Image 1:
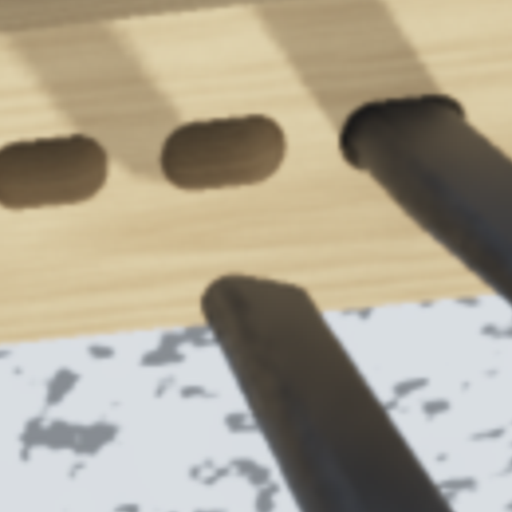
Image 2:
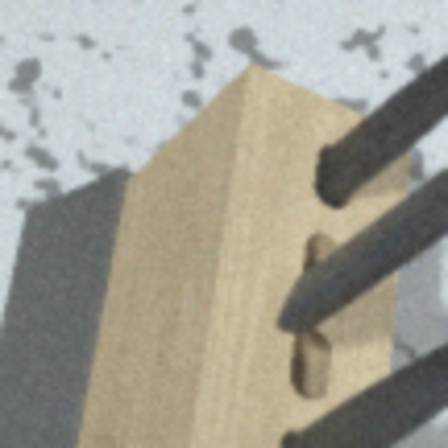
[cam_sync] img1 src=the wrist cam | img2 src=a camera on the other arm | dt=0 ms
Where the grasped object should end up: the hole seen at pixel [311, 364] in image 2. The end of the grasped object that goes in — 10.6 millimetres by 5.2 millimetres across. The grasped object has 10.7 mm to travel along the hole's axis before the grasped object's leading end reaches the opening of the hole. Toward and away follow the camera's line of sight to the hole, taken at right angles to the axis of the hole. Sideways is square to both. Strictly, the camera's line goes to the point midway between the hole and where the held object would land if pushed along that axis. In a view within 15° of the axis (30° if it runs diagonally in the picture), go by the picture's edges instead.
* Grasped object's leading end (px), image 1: [248, 291]
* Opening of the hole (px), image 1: [223, 153]
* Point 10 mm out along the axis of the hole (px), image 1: [241, 181]
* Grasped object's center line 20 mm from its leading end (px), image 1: [292, 368]
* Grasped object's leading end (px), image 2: [288, 315]
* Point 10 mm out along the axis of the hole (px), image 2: [347, 338]
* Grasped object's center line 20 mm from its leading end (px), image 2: [367, 258]
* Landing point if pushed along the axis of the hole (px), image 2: [250, 343]
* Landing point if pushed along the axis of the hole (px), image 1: [228, 256]
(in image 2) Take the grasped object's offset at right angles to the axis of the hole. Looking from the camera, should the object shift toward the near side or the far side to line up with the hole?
Far side
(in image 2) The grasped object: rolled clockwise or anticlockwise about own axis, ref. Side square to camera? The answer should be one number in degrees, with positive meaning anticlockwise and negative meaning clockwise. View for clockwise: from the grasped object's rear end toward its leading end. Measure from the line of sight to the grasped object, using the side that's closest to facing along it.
23.2
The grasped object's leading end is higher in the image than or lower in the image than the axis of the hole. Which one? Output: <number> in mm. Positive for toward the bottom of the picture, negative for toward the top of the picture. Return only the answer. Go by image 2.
-8
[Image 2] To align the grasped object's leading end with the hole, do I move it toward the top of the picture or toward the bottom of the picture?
Down
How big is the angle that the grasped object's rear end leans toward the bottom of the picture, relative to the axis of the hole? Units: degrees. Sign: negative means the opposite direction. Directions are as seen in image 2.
0.4
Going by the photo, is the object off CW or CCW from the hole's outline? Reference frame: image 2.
It's off 15.3° CW.
